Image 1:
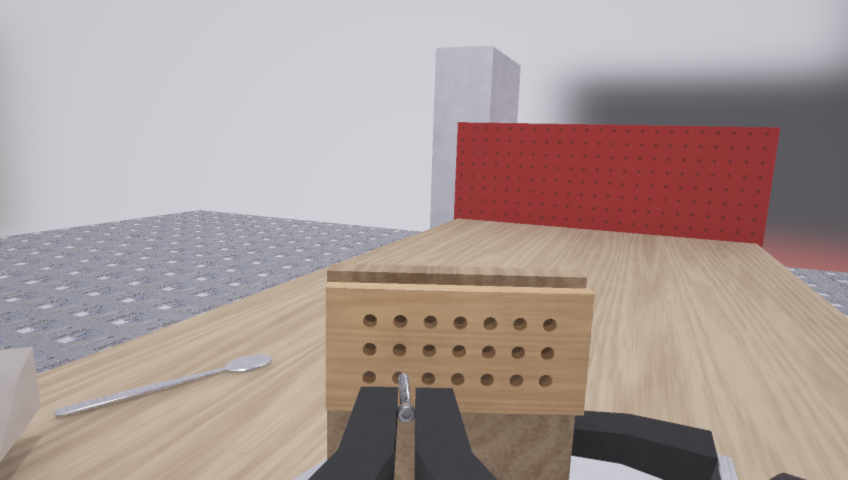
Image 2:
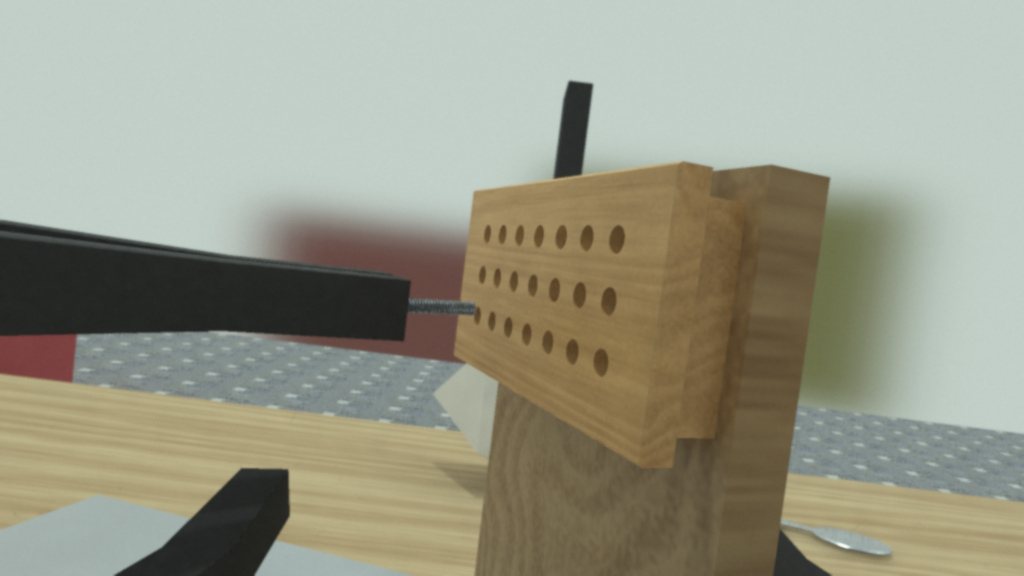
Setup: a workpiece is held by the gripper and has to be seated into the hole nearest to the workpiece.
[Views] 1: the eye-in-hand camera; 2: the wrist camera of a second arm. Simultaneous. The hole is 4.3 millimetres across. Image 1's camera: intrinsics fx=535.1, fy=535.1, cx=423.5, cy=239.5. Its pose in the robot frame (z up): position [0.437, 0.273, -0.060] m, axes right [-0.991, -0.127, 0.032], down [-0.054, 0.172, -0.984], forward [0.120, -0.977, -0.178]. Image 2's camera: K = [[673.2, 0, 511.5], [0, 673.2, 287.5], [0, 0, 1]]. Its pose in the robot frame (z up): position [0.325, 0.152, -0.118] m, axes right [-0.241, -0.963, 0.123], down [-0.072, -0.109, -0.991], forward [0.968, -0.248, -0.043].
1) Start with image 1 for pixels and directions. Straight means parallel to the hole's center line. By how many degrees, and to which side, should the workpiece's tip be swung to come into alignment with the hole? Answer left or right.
3 degrees, right
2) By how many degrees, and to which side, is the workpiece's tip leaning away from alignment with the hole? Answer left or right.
3 degrees, left
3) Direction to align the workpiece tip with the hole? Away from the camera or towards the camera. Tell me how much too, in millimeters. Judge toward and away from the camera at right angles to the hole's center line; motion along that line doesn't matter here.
Away, 2 mm
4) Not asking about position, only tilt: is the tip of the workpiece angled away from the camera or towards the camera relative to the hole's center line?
Towards
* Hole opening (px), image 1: [398, 378]
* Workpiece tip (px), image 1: [403, 377]
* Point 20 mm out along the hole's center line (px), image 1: [396, 410]
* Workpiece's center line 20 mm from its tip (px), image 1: [406, 412]
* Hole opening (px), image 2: [491, 321]
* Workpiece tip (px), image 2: [473, 308]
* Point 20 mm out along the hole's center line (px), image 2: [397, 313]
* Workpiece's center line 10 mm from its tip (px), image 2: [427, 306]
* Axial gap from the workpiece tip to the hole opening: 5 mm
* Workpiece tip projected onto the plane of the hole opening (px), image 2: [495, 310]
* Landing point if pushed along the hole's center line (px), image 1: [403, 370]
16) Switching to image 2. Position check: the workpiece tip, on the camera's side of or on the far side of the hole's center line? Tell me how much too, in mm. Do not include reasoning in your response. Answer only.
Camera's side, 2 mm
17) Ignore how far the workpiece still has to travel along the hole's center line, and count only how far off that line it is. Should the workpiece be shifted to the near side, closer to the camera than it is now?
No
